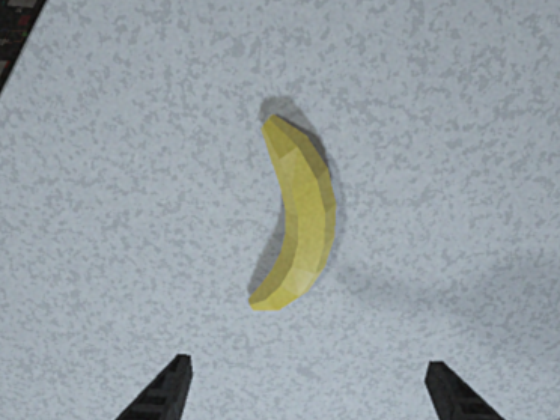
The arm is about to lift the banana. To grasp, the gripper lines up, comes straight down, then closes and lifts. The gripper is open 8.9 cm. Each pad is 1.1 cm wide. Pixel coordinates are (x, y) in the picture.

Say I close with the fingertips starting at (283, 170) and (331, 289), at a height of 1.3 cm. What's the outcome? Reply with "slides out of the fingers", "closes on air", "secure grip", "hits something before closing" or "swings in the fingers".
hits something before closing
